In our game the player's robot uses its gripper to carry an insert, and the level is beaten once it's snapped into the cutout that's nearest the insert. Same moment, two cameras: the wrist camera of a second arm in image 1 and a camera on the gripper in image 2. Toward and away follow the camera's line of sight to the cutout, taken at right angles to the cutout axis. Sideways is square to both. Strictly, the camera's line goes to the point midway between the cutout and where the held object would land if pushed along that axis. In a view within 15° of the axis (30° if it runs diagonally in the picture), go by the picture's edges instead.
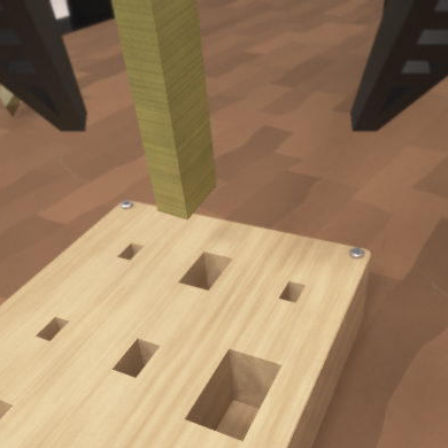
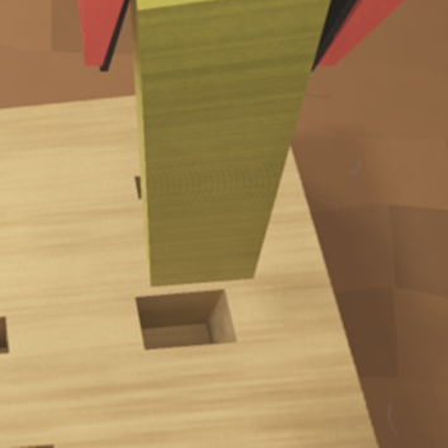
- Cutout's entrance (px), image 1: (206, 270)
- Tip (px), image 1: (187, 198)
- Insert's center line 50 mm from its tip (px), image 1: (166, 65)
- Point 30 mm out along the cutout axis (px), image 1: (199, 206)
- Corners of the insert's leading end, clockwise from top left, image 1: (187, 177), (216, 185), (187, 220), (157, 211)
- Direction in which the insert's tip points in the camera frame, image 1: [0.09, 0.68, 0.73]
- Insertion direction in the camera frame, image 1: [0.07, 0.78, 0.62]
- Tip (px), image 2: (197, 254)
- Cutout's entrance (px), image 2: (185, 319)
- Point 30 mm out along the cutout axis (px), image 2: (205, 275)
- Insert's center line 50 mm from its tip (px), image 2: (205, 163)
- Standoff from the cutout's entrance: 3.40 cm
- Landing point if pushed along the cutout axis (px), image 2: (175, 306)
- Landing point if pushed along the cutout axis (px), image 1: (196, 270)

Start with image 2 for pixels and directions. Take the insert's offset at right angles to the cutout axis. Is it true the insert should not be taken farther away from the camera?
Yes

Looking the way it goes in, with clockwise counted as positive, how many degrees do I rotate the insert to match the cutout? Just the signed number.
-3

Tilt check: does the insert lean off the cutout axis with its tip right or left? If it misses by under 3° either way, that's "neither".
Right

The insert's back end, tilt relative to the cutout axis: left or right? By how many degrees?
Left, 5°

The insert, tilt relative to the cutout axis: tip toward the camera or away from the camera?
Away

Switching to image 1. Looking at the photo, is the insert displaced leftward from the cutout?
Yes

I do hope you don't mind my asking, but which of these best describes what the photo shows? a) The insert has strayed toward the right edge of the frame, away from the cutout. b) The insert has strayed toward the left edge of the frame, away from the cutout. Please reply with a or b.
b
